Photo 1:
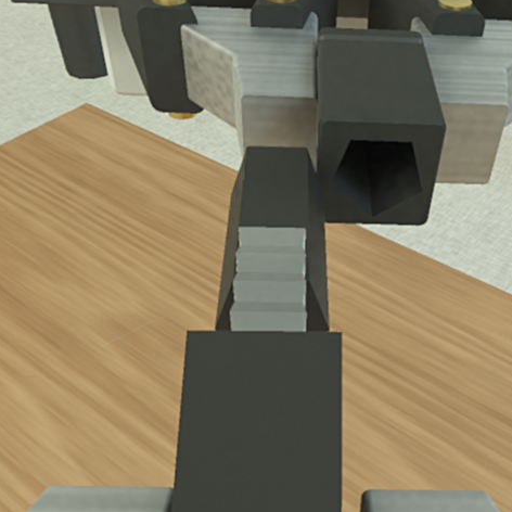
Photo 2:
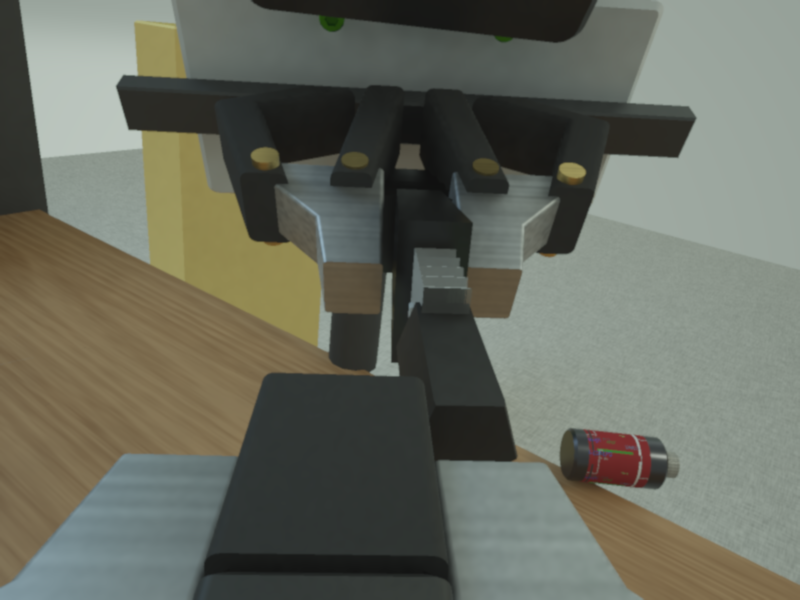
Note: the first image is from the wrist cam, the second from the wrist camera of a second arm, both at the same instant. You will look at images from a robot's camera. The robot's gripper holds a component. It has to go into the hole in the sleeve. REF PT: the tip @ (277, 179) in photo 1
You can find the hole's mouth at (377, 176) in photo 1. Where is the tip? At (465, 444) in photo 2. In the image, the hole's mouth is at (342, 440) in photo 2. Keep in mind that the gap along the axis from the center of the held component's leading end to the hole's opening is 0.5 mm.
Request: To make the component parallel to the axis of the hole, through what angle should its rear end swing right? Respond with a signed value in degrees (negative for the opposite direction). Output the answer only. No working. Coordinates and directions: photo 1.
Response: -1
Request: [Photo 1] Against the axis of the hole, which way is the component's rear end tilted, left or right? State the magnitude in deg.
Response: 1° right
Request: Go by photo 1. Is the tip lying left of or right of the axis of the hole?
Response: left
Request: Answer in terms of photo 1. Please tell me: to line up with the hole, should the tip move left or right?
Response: right
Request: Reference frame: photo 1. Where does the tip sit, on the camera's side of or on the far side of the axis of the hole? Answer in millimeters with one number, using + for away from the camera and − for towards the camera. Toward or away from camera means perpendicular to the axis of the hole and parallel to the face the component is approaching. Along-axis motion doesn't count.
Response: 0
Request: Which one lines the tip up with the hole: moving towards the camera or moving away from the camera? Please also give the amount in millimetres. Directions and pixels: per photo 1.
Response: 0 mm
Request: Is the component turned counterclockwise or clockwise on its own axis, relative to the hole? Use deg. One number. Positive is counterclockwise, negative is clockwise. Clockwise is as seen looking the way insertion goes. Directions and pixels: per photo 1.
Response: 0
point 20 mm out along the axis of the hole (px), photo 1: (391, 303)
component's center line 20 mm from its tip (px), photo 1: (272, 308)
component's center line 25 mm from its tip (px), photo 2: (435, 320)
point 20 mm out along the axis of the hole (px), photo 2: (351, 334)
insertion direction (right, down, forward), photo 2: [0.03, 0.41, -0.91]
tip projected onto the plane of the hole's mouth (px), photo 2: (466, 447)
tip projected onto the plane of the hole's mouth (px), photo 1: (277, 177)
